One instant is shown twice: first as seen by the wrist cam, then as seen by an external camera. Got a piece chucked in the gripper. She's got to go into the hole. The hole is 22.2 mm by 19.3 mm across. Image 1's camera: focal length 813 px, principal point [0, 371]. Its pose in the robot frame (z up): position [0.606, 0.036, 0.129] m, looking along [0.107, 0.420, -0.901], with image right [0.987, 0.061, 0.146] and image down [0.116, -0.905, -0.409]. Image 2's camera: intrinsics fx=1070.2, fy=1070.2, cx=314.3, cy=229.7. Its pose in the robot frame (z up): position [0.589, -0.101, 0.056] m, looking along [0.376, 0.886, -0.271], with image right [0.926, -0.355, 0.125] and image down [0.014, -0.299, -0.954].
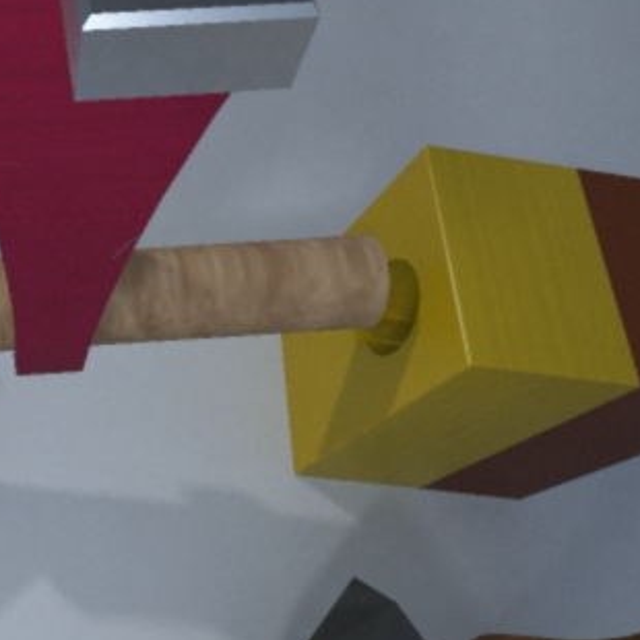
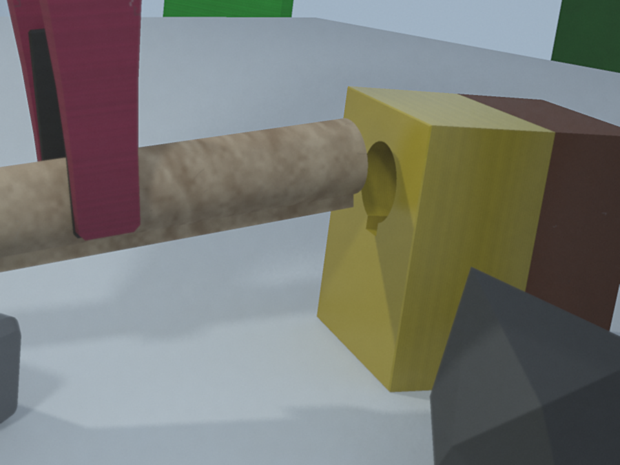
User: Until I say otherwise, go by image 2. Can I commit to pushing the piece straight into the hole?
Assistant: No. Swing the piece's back end 10° up in the image and 5° away from the camera, pivoting on its tip. Shift the piece 6 mm down in the image. Then push it straight in.
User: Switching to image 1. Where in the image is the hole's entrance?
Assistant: [389, 307]
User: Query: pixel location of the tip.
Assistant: [365, 281]
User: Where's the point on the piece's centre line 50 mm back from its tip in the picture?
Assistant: [105, 298]
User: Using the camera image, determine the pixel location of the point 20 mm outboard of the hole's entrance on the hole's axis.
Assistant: [292, 294]
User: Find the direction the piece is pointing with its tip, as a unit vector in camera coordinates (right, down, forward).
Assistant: [1.00, -0.07, 0.02]
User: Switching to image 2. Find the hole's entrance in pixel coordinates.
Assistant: [378, 182]
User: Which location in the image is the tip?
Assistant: [348, 156]
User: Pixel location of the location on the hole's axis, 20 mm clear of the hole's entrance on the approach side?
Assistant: [299, 179]
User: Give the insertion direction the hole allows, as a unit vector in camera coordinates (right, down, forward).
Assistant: [0.93, 0.01, 0.38]
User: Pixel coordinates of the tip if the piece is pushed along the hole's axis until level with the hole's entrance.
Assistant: [379, 157]
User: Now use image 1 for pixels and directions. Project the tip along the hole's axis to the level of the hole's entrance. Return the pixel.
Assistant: [404, 286]
